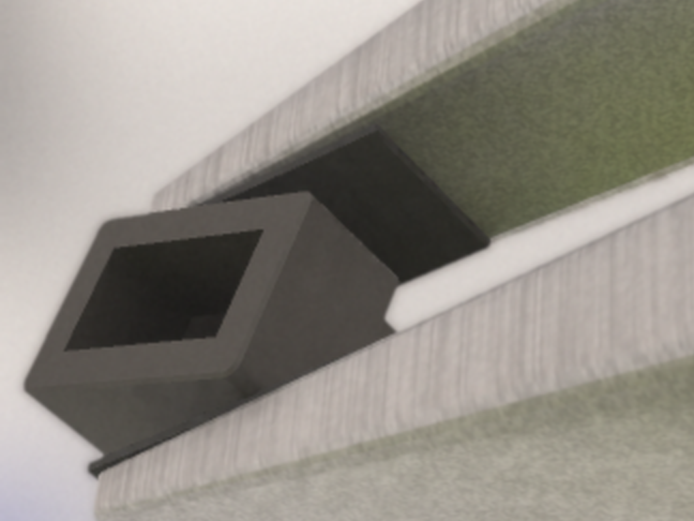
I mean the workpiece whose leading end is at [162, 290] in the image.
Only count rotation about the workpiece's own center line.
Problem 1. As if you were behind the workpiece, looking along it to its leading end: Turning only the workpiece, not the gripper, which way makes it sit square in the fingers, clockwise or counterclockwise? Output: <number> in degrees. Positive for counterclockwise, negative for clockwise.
-19

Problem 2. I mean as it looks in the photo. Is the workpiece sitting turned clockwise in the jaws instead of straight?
yes

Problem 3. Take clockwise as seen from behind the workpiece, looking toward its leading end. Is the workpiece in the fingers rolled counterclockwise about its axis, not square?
yes
